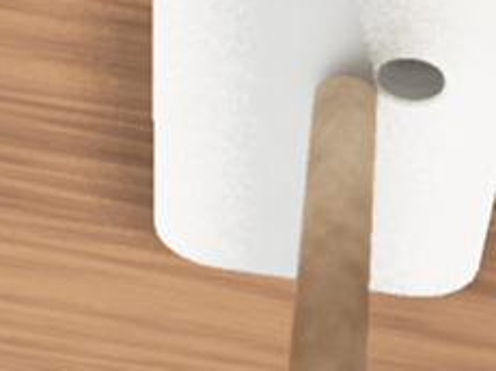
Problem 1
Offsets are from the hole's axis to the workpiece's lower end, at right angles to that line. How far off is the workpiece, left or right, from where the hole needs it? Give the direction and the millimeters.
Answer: 5.2 mm left
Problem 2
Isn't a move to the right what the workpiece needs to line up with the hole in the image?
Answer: Yes
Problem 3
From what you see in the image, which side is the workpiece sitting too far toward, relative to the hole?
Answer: The left
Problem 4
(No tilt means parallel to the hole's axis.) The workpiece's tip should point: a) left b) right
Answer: b
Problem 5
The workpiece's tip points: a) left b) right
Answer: a
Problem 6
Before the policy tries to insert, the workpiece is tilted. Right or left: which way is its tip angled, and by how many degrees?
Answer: Left, 1.6 degrees
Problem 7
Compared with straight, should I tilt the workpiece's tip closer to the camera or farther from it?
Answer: Closer to the camera.
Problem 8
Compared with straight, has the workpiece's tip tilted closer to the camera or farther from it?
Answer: Farther from the camera.
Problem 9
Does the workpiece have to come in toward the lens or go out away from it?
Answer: in
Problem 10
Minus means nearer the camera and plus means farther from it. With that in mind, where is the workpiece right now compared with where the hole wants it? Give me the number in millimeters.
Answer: +2.1 mm
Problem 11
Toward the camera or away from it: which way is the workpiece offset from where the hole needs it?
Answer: Away
